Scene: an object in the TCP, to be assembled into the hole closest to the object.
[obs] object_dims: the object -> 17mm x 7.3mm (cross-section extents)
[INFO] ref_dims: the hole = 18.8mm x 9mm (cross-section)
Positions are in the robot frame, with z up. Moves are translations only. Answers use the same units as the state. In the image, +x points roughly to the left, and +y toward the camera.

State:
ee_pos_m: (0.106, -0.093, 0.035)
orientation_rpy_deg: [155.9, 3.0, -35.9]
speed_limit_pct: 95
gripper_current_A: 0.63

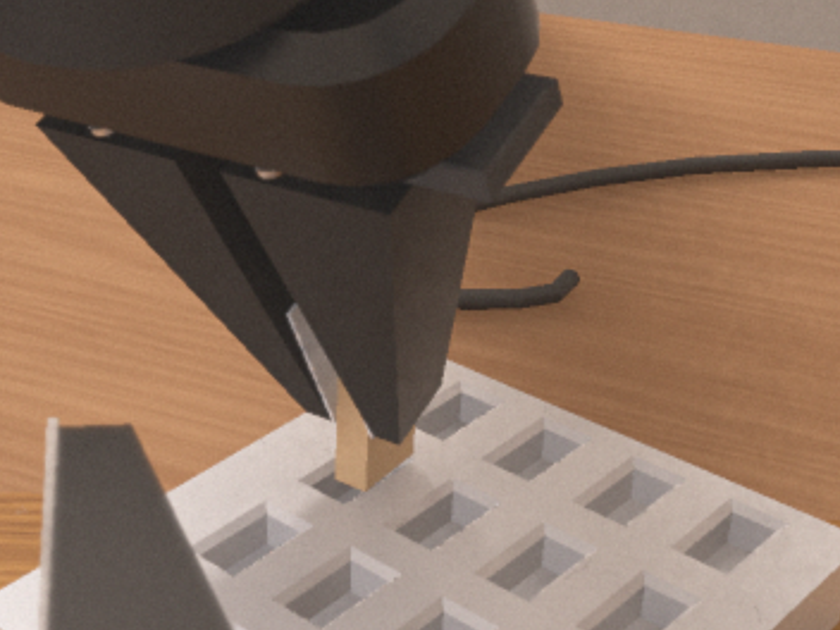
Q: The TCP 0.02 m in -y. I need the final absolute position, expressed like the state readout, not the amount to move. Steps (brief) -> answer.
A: Now at (0.106, -0.093, 0.035)
Move by (0.000, -0.020, 0.000)
x: 0.106 + 0.000 = 0.106
y: -0.093 - 0.020 = -0.113
z: 0.035 + 0.000 = 0.035
=> (0.106, -0.113, 0.035)
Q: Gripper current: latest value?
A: 0.63 A
